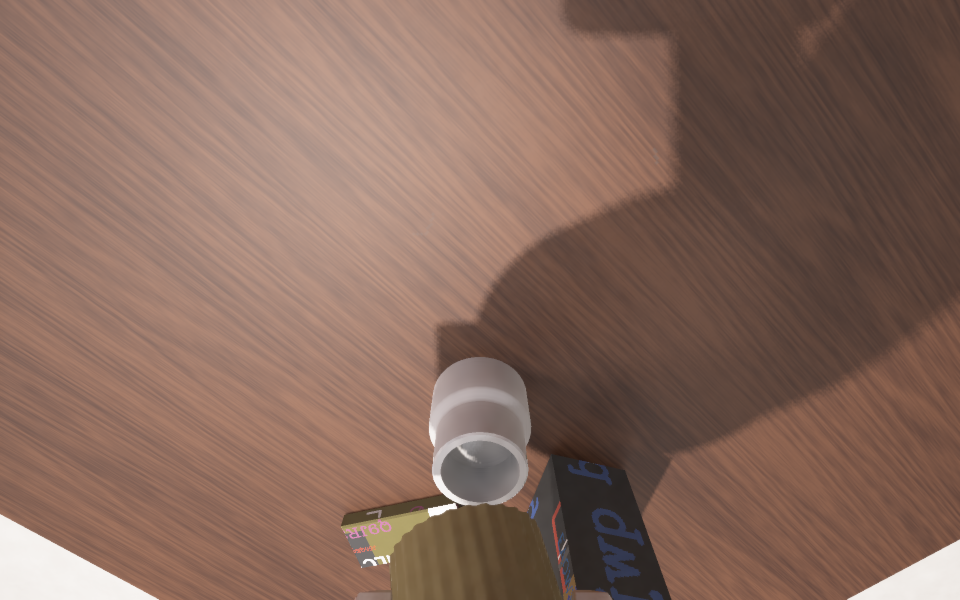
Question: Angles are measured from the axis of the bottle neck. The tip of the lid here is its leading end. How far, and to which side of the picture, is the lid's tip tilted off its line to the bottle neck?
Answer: 12° to the left

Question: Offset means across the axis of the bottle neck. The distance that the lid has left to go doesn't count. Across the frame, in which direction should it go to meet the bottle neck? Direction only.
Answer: right

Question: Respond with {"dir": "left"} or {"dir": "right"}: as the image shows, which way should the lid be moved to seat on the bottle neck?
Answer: {"dir": "right"}

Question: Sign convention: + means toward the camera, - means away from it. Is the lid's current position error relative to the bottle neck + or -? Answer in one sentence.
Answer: The error is +.

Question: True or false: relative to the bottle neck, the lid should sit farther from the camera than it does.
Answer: True

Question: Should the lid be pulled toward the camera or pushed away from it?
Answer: pushed

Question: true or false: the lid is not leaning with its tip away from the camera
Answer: true
